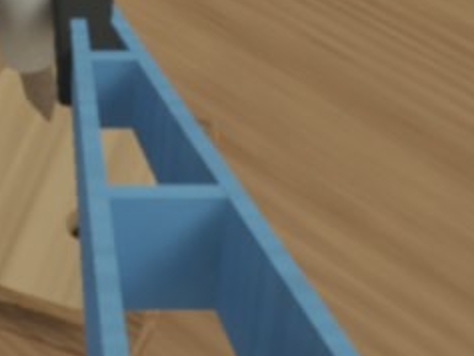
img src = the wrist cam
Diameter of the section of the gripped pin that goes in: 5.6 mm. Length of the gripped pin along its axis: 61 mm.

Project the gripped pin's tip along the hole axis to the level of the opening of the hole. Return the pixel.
[80, 241]
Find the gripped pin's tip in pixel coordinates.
[49, 120]
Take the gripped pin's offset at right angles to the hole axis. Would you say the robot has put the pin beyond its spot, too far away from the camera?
No
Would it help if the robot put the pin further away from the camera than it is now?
Yes
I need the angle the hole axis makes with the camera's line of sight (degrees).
30
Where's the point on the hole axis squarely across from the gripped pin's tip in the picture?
[53, 101]
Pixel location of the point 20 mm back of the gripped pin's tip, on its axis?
[30, 47]
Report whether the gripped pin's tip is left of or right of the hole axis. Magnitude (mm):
1.5 mm left
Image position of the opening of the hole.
[83, 223]
